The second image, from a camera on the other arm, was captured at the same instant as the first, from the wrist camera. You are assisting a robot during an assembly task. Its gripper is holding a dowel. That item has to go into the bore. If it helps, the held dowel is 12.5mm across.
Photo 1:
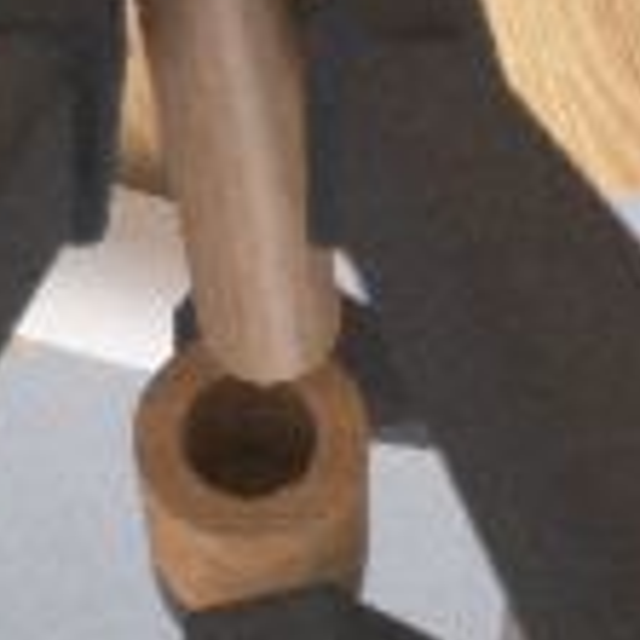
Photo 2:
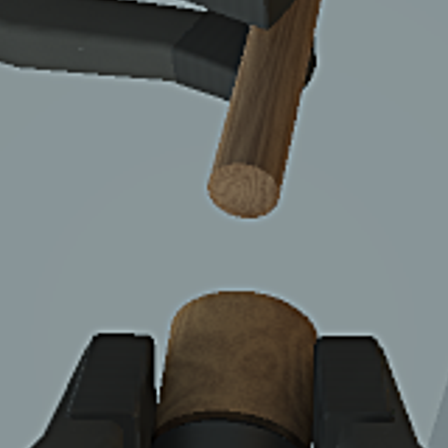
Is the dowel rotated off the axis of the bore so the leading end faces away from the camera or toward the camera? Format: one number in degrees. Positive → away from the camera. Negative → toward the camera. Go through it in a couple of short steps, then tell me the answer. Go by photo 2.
Leading end at (243, 191)
50 mm back along its center line: (284, 22)
If it were straight, that would be at (268, 9)
The difference has a component of 9.7 px away from the camera
At about 4.15 px/mm, that's 9.7 / 4.15 = 2.3 mm
Its tail end leans asin(2.3 / 50) = 3° that way, so its leading end points toward the camera
Final answer: -3
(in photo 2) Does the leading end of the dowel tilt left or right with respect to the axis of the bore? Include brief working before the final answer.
Leading end at (243, 191)
50 mm back along its center line: (284, 22)
If it were straight, that would be at (268, 9)
The difference has a component of 17.6 px right
At about 5.04 px/mm, that's 17.6 / 5.04 = 3.5 mm
Its tail end leans asin(3.5 / 50) = 4° that way, so its leading end points left
Final answer: Left
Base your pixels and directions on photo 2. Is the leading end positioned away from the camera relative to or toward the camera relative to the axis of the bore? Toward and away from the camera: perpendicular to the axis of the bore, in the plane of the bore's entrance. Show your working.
Photo 2: leading end at (243, 191), bore at (244, 336)
Photo 1: leading end at (270, 320), bore at (249, 431)
Let g be the gap along the axis, d the offset away from photo 2's camera, and s the offset to the right in photo 2
s ≈ -3.3 mm
In photo 2 it looks 24.6 mm out along the axis: 0.8 g - 0.6 d - 0.01 s = 24.6
In photo 1 it looks 2.6 mm across the axis (right is positive): -1.0 d - 0.05 s = 2.6
Solving: g = 28.9 mm, d = -2.4 mm
Final answer: Toward
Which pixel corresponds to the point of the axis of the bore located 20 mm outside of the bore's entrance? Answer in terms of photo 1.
(241, 337)
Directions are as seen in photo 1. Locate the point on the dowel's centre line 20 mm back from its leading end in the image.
(249, 192)
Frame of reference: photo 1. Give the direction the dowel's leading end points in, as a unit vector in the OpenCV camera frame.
[0.12, 0.66, 0.75]
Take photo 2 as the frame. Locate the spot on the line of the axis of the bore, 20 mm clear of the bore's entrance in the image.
(256, 242)
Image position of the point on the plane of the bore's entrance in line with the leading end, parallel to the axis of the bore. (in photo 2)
(225, 324)
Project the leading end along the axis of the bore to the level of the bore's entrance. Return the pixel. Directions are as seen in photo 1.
(278, 458)
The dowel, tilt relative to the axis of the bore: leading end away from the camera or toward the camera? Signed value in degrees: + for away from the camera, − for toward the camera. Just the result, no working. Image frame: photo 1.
-4
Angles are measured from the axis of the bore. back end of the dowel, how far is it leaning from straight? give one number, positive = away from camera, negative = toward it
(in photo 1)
+4°
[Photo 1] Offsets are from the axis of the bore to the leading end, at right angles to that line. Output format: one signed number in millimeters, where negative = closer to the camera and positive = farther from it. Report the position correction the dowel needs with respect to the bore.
3.1
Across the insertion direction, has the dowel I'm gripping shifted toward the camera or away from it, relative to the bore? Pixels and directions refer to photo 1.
It has shifted toward the camera.
